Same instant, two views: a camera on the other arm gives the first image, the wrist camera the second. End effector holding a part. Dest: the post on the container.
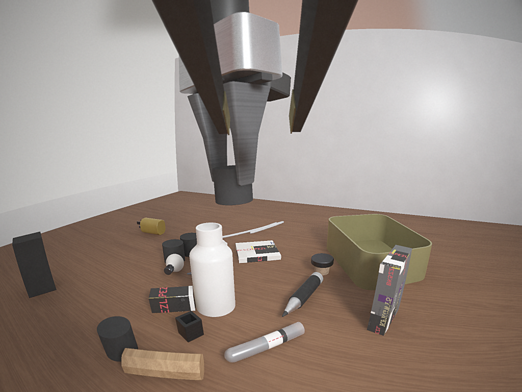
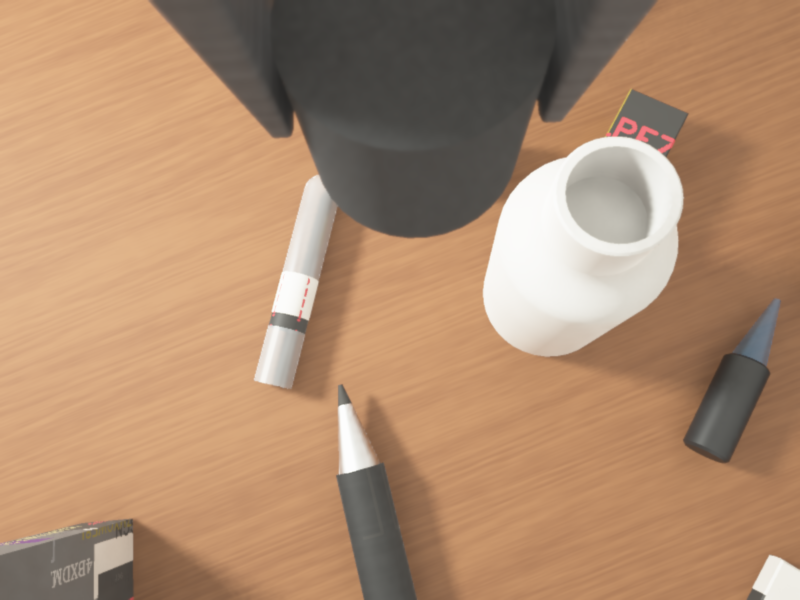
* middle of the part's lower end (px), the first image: (234, 200)
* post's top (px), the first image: (208, 226)
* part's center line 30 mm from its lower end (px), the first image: (231, 168)
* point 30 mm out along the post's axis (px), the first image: (207, 199)
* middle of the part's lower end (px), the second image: (415, 142)
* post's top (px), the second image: (618, 194)
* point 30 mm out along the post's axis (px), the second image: (665, 129)
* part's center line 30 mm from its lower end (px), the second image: (411, 24)
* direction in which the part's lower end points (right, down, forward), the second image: [0.05, 0.23, 0.97]
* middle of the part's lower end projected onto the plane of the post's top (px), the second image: (423, 213)
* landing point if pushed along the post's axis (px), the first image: (235, 236)
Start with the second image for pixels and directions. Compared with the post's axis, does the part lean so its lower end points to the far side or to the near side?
near side
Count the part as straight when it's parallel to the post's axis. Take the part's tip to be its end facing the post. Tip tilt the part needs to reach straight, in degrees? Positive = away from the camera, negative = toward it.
+2°
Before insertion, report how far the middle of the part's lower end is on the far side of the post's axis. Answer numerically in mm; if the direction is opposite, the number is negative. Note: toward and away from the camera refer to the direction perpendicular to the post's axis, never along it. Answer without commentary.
-16.7
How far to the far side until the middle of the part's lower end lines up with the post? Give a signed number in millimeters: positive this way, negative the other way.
16.7
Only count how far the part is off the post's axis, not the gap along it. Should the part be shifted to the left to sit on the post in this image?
No
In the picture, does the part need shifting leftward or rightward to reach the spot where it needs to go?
It needs shifting rightward.
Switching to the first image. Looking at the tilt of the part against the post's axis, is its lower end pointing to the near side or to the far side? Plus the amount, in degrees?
near side, 1 deg
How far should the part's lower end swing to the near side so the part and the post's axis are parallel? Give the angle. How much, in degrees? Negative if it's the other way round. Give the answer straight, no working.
-1
